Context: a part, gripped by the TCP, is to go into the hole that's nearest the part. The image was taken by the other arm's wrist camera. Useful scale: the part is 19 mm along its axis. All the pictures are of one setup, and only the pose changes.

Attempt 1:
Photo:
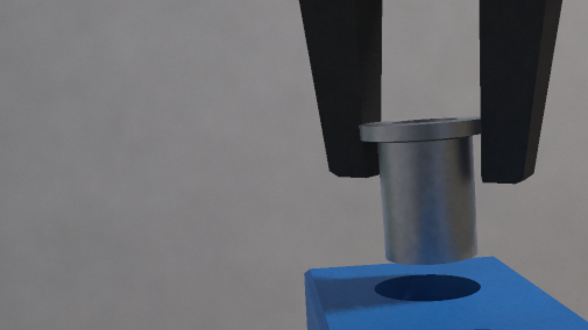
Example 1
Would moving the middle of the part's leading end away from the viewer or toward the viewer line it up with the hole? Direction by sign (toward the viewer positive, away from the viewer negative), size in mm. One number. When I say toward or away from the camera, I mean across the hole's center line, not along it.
+2.1
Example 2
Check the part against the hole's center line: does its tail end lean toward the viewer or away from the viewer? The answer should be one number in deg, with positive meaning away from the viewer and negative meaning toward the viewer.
0
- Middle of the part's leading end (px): (431, 254)
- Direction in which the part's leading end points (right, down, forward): [0.07, 0.97, 0.22]

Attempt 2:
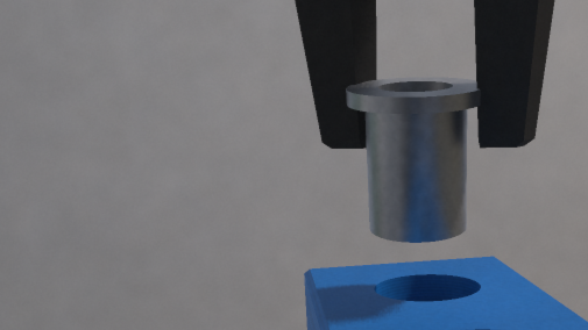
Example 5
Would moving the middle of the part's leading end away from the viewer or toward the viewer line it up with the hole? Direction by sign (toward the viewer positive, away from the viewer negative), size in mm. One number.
-2.5
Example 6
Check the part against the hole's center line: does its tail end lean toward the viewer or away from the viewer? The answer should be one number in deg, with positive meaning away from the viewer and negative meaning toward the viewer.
-8
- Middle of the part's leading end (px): (418, 226)
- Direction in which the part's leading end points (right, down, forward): [0.03, 0.94, 0.35]

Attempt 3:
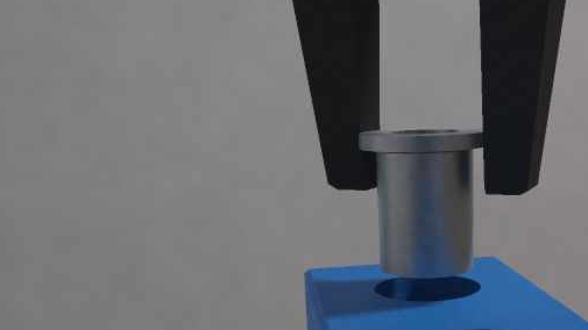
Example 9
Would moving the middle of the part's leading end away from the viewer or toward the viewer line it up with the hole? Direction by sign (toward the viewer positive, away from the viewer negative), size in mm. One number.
0.0
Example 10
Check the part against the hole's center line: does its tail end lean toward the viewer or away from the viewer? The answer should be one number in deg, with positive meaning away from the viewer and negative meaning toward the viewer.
0
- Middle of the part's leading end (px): (427, 266)
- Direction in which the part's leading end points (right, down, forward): [0.03, 0.98, 0.22]

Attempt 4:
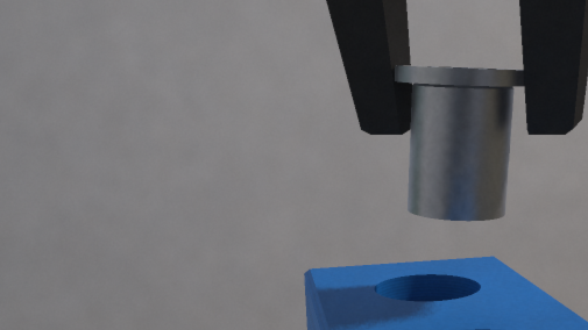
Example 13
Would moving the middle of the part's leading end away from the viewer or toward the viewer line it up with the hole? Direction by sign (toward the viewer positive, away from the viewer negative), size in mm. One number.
-2.5
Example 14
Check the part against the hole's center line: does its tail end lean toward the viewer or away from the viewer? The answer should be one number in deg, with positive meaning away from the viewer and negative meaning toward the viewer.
-1
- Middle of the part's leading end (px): (456, 211)
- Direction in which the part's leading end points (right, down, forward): [-0.03, 0.97, 0.25]

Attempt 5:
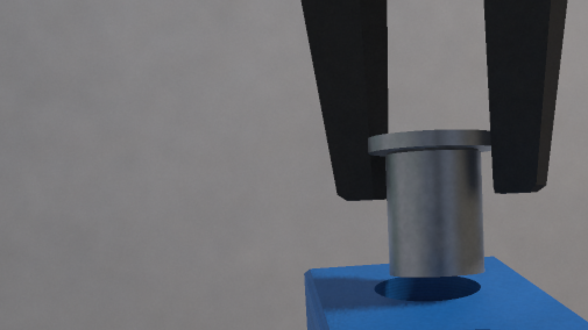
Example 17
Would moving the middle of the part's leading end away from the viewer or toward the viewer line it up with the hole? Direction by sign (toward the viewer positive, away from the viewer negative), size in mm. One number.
-1.5
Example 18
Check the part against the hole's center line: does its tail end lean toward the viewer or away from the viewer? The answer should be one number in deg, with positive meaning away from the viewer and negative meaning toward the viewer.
+9
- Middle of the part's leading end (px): (437, 273)
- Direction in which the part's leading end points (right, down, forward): [0.04, 1.00, 0.06]
